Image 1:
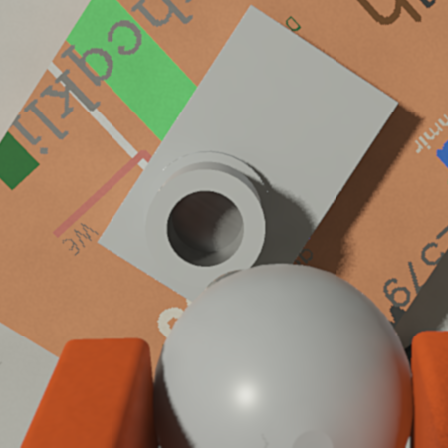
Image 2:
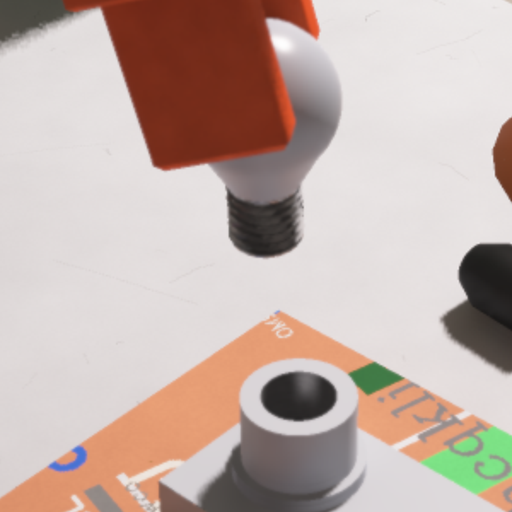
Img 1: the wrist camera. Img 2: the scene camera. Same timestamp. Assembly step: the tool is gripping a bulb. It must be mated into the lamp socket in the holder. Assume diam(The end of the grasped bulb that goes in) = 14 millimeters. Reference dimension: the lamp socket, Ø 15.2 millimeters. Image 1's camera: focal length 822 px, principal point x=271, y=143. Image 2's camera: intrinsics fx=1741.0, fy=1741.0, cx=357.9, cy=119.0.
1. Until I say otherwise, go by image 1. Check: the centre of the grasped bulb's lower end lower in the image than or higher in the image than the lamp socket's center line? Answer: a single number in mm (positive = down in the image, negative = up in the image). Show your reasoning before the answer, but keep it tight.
Leading end at x=241, y=313, lamp socket at x=205, y=228
Gap along the axis ≈ 42.8 mm
Pushed straight in, it lands at x=240, y=251
Its miss has a component of 23.3 px down in the image
Scale that way ≈ 5.01 px/mm
Offset = 23.3 / 5.01 = 4.7 mm
Final answer: 4.7
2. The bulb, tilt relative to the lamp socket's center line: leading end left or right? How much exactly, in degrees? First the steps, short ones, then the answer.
Leading end at x=241, y=313
30 mm back along its center line: x=281, y=390
If it were straight, that would be at x=244, y=392
The difference has a component of 37.3 px right
At about 9.11 px/mm, that's 37.3 / 9.11 = 4.1 mm
Its tail end leans asin(4.1 / 30) = 8° that way, so its leading end points left
Final answer: left, 8°
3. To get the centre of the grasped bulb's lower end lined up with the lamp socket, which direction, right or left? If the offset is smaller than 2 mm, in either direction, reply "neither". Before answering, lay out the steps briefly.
Leading end at x=241, y=313, lamp socket at x=205, y=228
Gap along the axis ≈ 42.8 mm
Pushed straight in, it lands at x=240, y=251
Its miss has a component of 34.7 px right
Scale that way ≈ 5.08 px/mm
Offset = 34.7 / 5.08 = 6.8 mm
Final answer: left
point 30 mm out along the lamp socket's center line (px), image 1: x=198, y=263
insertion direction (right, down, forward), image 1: [-0.04, -0.08, 1.00]
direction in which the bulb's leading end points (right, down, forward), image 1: [-0.18, -0.08, 0.98]
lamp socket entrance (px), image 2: x=298, y=395
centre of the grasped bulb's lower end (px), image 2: x=266, y=234
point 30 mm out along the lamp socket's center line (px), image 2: x=298, y=272
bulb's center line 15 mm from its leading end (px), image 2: x=263, y=171
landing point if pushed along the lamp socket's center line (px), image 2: x=269, y=416
